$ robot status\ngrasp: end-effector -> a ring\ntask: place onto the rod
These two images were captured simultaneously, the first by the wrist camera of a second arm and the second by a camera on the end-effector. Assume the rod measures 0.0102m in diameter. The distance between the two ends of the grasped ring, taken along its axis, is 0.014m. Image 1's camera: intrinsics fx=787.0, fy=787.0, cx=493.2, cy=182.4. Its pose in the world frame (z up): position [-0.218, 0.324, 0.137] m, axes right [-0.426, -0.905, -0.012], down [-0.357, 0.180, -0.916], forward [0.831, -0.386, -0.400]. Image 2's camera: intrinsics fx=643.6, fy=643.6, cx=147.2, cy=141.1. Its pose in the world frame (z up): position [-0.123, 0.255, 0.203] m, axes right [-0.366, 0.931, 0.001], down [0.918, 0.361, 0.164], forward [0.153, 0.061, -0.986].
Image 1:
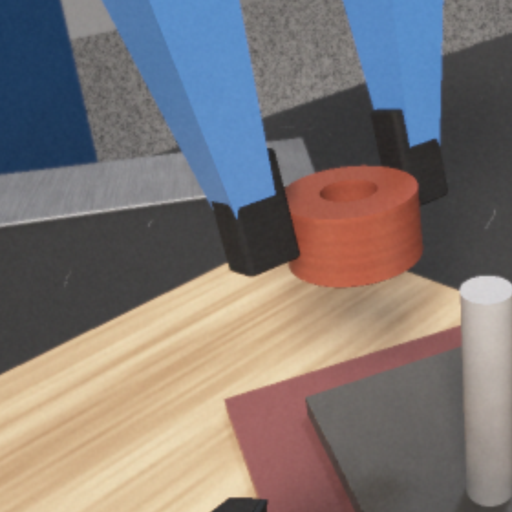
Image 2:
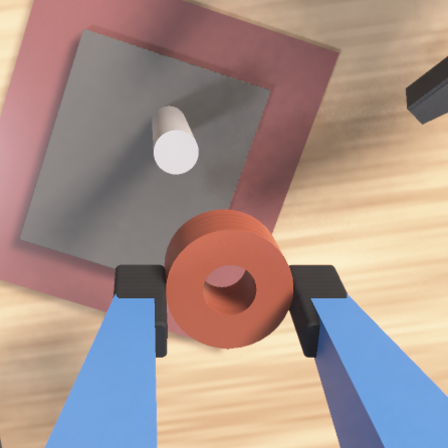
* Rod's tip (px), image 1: (486, 289)
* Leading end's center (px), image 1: (356, 255)
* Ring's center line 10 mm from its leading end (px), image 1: (351, 209)
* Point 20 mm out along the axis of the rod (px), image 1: (485, 193)
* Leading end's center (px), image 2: (222, 264)
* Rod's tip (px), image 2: (176, 152)
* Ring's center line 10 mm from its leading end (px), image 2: (227, 282)
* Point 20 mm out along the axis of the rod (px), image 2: (180, 170)
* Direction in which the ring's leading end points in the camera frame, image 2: [0.00, -0.20, 0.98]
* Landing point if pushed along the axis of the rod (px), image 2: (220, 260)
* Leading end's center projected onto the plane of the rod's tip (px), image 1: (357, 265)
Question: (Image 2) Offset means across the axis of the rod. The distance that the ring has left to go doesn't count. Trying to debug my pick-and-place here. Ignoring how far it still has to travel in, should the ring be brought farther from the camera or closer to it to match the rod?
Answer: Closer
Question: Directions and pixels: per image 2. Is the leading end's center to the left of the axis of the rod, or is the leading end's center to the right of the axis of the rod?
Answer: Right
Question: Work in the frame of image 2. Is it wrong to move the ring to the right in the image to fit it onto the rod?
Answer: Yes
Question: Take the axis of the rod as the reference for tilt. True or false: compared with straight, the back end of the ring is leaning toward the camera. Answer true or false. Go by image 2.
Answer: false
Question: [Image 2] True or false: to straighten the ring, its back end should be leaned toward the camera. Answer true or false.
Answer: true
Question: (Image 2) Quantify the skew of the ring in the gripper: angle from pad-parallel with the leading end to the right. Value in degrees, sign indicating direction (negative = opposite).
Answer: 0.0
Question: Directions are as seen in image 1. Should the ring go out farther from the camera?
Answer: No
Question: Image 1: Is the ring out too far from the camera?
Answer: Yes
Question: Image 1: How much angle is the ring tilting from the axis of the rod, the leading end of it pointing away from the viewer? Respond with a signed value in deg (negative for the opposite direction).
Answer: -1.7
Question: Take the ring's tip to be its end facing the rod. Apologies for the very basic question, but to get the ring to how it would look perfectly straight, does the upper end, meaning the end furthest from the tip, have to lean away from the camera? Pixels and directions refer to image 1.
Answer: No
